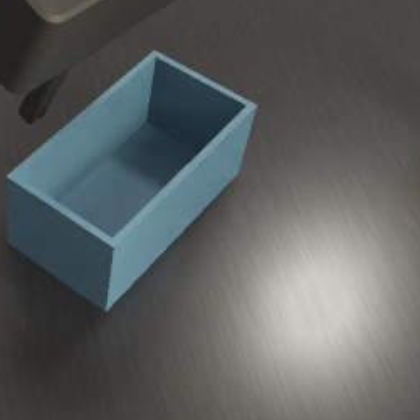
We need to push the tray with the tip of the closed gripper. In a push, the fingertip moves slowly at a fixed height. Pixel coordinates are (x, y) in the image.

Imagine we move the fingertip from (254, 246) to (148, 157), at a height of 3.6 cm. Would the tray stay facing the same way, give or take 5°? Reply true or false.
false
